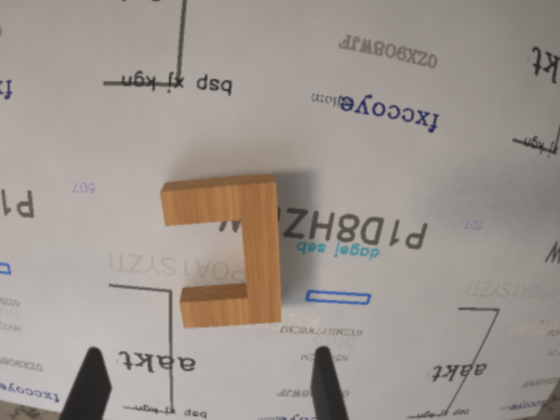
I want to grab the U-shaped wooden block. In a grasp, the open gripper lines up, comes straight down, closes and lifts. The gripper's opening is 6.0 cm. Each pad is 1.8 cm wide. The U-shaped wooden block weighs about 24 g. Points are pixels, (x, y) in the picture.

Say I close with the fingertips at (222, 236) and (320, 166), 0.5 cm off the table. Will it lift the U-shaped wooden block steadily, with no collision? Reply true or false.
true
